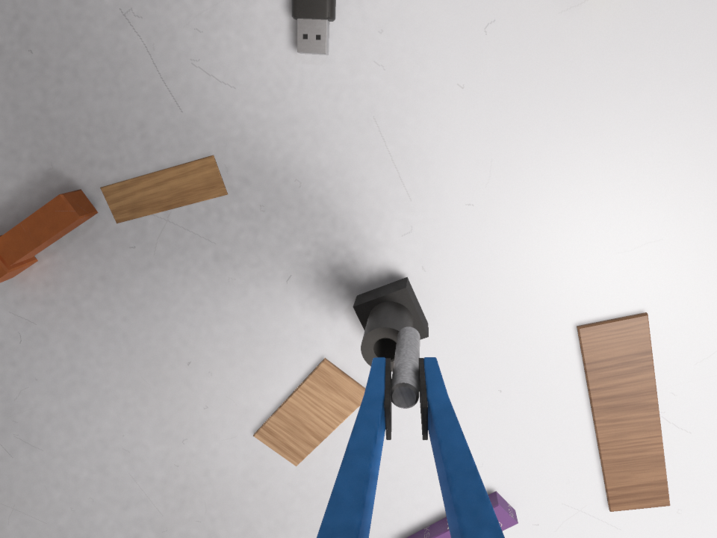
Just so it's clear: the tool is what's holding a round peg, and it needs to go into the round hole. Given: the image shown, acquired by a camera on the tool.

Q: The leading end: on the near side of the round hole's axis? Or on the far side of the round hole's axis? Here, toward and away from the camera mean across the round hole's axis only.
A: near side
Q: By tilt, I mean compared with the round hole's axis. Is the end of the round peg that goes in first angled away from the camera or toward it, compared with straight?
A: away
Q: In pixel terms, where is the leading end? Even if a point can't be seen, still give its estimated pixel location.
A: (408, 336)
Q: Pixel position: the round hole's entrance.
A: (386, 350)
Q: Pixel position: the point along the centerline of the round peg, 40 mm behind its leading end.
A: (404, 390)
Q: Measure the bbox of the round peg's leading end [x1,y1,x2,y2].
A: [399, 327, 417, 344]
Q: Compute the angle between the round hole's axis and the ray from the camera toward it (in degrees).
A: 31.9°
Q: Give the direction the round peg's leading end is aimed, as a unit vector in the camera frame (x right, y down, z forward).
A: [0.14, -0.27, 0.95]
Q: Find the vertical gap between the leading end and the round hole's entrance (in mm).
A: 1.5 mm
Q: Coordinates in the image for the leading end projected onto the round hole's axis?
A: (385, 352)
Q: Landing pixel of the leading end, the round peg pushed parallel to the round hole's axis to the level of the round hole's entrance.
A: (408, 334)
